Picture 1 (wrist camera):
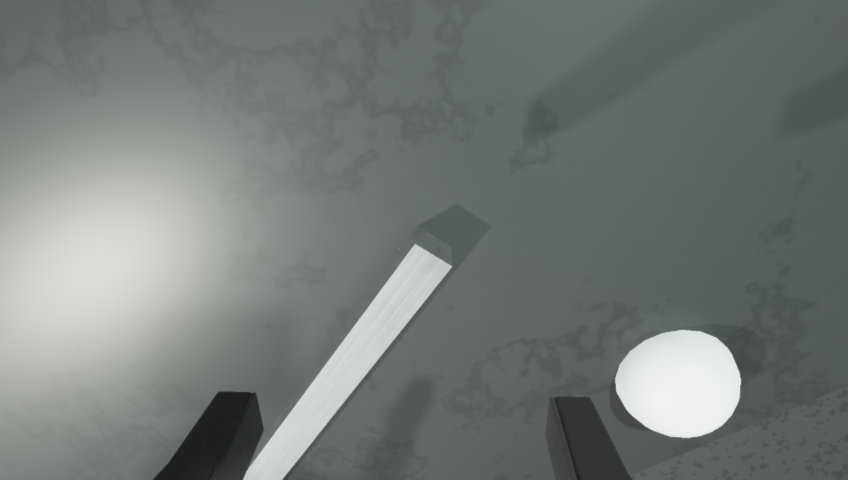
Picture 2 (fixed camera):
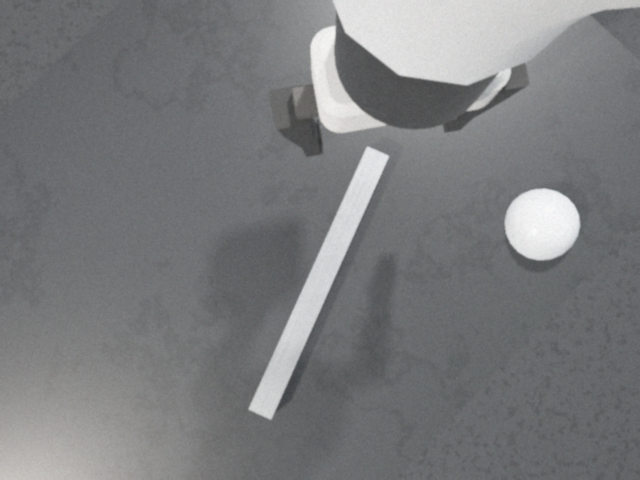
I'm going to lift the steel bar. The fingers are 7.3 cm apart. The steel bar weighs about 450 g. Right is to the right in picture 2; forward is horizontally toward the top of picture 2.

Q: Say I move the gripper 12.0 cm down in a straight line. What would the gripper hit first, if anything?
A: The table
